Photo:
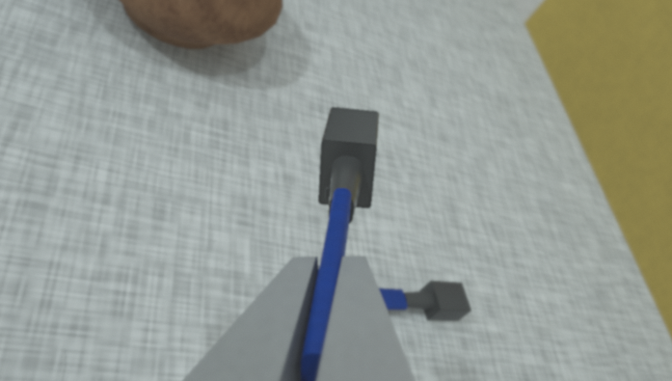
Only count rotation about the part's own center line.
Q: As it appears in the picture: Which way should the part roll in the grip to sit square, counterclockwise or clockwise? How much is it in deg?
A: Counterclockwise, 7 deg
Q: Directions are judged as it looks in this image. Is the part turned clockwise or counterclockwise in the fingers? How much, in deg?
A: Clockwise, 7 deg
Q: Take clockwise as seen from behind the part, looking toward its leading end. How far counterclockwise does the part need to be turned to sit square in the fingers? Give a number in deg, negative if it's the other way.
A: 7
